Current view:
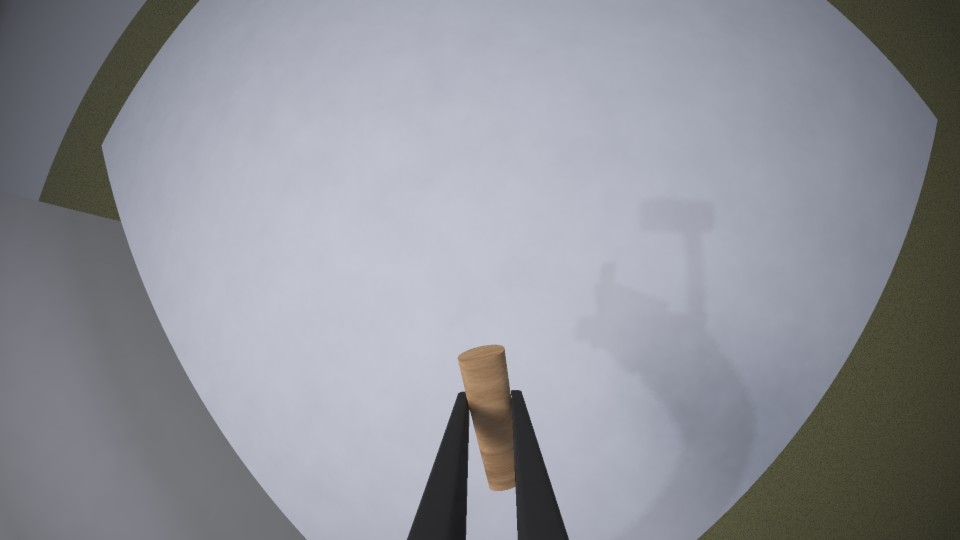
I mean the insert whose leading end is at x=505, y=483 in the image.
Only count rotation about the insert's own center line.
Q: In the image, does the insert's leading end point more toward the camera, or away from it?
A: away

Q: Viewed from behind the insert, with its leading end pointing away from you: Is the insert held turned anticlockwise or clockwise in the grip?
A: anticlockwise

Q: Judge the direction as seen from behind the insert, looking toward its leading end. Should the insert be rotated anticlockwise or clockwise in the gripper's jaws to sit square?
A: clockwise

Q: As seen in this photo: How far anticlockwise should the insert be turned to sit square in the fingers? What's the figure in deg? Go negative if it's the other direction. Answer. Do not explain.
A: -12
